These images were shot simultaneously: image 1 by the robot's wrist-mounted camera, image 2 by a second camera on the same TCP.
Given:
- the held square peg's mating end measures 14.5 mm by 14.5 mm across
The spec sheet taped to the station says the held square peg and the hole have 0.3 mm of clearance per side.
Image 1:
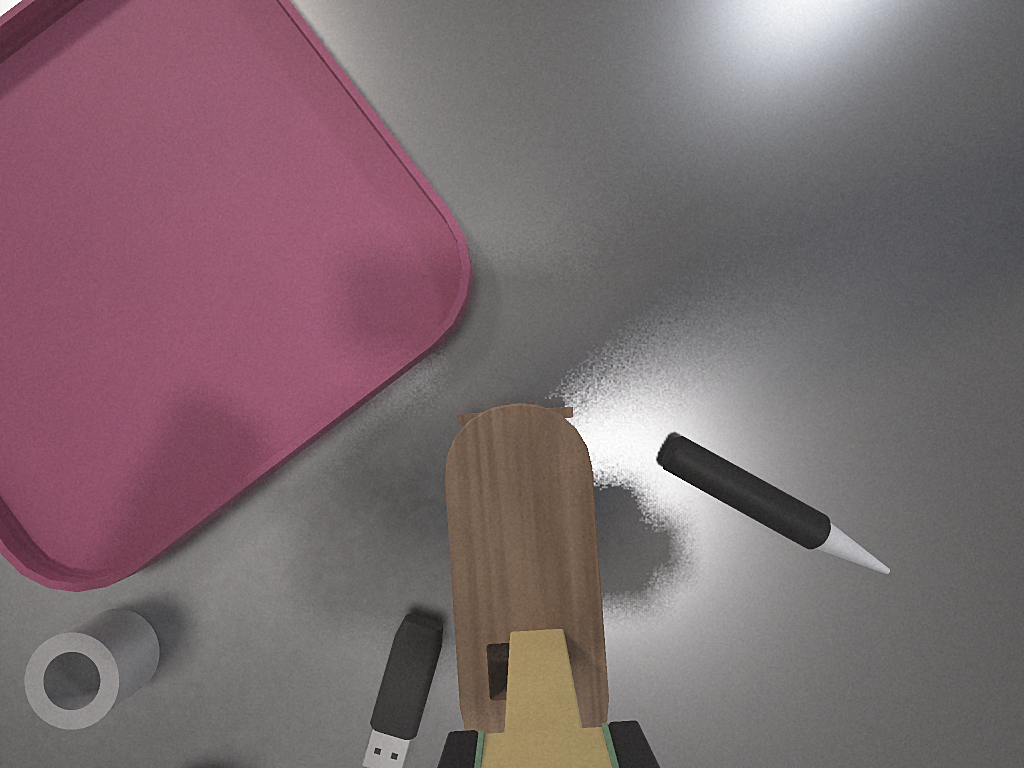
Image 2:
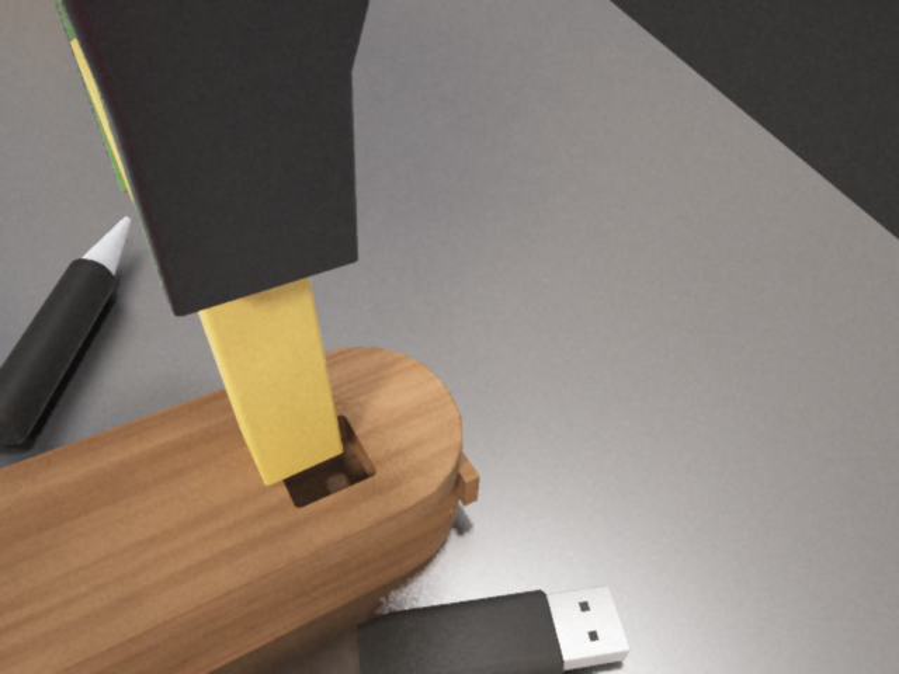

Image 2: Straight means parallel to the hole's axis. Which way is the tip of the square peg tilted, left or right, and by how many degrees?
Right, 2 degrees
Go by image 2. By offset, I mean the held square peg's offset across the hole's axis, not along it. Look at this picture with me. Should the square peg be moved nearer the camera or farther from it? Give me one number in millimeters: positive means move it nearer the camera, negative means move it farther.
+5 mm
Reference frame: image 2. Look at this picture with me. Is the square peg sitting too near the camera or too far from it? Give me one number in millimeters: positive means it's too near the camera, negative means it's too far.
-5 mm
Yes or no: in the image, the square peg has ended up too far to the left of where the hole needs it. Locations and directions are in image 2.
Yes
